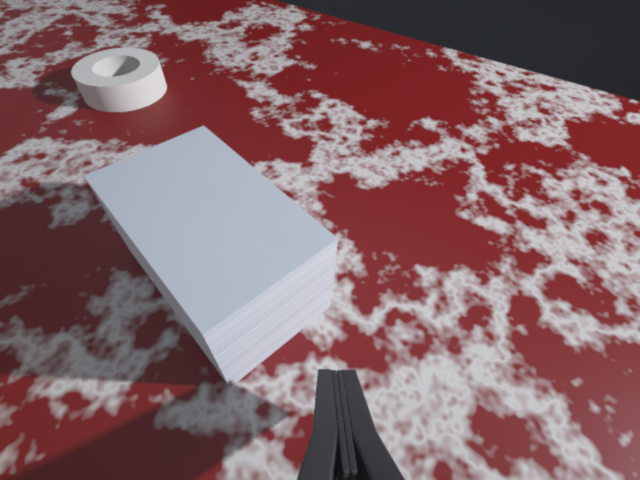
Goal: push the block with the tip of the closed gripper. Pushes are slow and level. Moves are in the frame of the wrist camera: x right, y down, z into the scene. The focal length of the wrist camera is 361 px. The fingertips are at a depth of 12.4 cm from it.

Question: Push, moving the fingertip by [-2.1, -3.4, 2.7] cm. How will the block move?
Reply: It slides, and turns counterclockwise by about 10° (seen from above).
